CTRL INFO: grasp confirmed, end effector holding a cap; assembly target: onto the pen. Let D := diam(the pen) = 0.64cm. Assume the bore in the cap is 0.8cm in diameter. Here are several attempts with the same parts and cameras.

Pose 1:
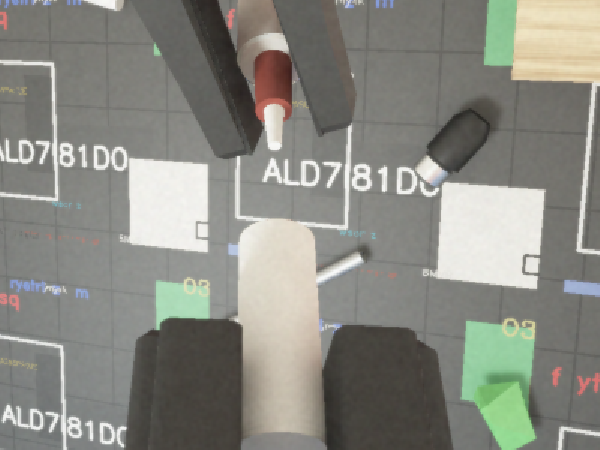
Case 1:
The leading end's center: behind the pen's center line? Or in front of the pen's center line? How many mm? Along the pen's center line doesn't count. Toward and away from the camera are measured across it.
0 mm
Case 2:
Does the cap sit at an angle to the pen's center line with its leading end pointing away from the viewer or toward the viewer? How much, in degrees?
0°
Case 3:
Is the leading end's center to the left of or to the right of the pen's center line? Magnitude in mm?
0 mm
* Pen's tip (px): (275, 145)
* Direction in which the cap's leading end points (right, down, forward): [0.01, -0.75, 0.66]

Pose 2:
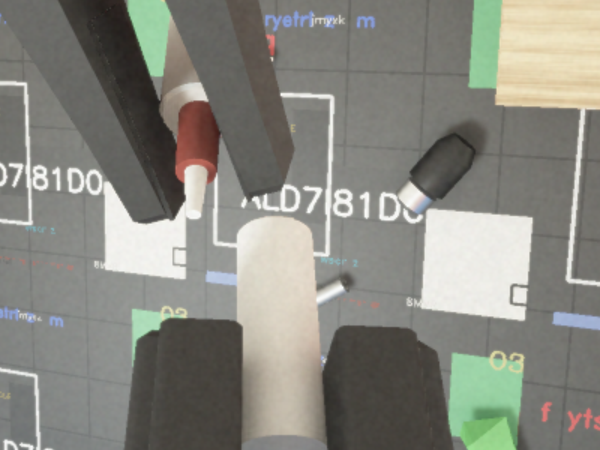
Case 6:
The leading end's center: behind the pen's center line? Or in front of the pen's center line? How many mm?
4 mm behind
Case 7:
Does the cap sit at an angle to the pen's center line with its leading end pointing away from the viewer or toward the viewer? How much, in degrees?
3° toward
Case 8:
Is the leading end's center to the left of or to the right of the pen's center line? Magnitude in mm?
11 mm right
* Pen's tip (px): (193, 214)
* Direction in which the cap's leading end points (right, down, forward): [0.00, -0.77, 0.64]

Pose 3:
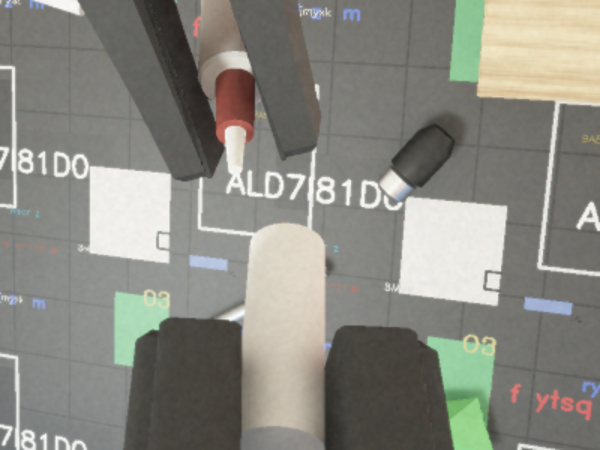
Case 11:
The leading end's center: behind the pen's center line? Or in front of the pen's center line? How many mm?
3 mm behind
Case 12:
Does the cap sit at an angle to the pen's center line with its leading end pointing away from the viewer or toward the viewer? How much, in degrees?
4° away
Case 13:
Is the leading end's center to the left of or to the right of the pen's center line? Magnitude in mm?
7 mm right
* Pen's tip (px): (235, 170)
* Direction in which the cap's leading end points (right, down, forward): [0.08, -0.70, 0.71]

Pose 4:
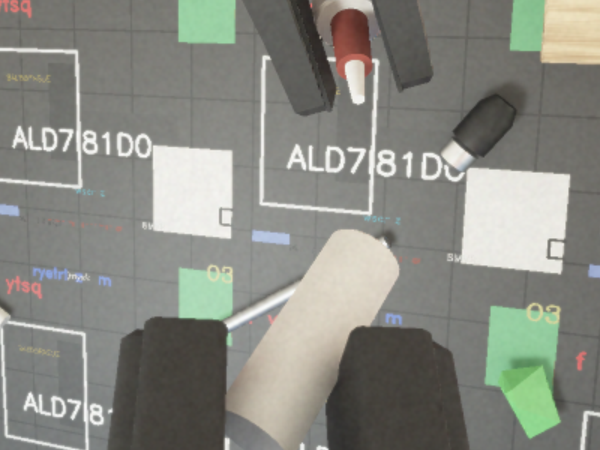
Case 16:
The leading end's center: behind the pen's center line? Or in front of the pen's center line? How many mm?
2 mm behind
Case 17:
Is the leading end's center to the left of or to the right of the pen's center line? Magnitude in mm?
2 mm left
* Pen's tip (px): (358, 99)
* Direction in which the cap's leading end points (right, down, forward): [0.53, -0.65, 0.54]

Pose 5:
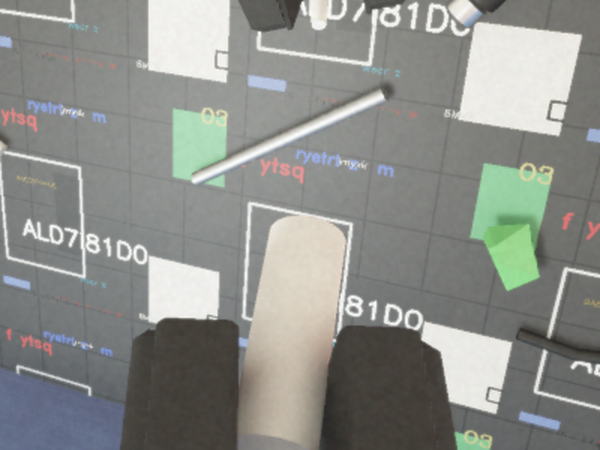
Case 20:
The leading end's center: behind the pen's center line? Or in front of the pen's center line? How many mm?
12 mm behind
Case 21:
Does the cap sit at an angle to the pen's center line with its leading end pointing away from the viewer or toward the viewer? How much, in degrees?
9° away
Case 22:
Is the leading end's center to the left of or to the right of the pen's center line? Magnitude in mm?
1 mm left
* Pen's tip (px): (318, 25)
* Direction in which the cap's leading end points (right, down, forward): [0.19, -0.78, 0.59]

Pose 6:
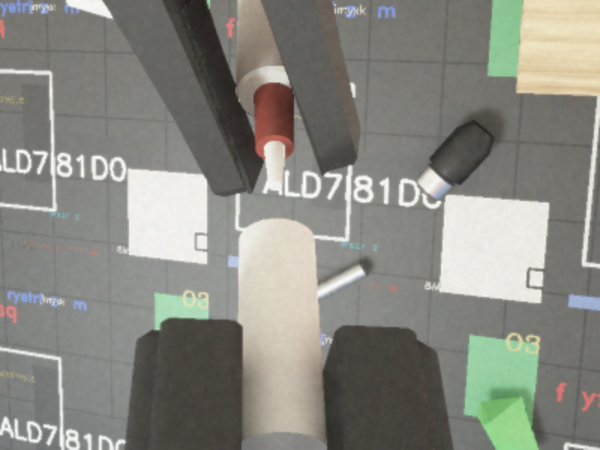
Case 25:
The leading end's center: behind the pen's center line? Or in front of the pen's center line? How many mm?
0 mm
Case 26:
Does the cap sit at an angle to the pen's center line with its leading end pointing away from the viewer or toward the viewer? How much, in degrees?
0°
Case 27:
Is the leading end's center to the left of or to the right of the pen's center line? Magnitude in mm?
0 mm
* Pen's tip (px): (275, 186)
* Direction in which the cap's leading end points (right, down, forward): [0.01, -0.75, 0.66]

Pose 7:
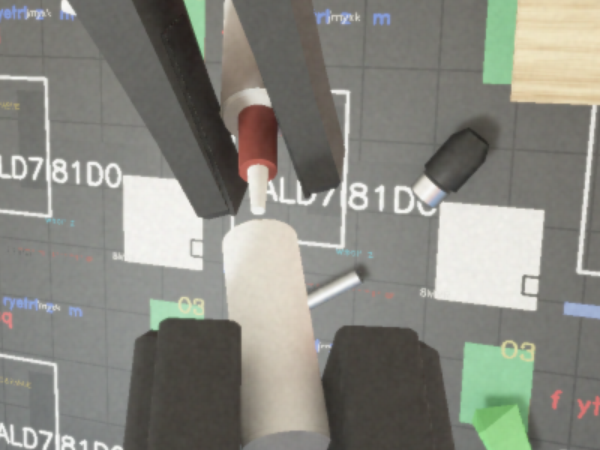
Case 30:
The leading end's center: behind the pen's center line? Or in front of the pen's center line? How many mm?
2 mm in front
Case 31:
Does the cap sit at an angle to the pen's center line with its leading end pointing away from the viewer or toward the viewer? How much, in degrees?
0°
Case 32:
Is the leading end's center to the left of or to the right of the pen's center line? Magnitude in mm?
0 mm
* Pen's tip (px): (258, 210)
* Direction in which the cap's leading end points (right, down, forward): [-0.09, -0.74, 0.67]

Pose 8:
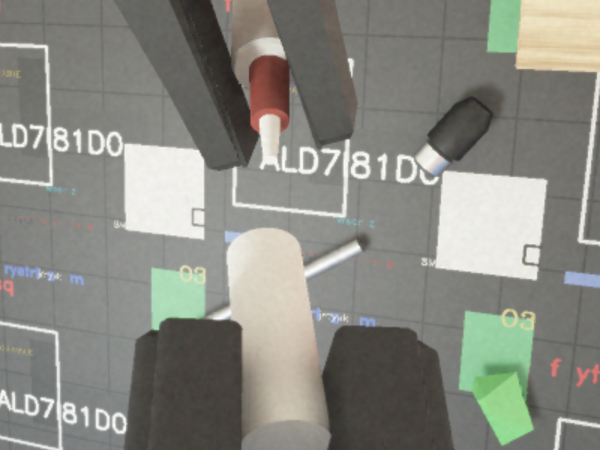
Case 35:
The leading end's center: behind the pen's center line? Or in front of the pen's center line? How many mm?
6 mm behind
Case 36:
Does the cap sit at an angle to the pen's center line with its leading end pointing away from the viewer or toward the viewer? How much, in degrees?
9° away
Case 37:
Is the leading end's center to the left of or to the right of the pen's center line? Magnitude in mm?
1 mm left
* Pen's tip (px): (270, 160)
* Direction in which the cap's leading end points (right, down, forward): [-0.06, -0.65, 0.76]
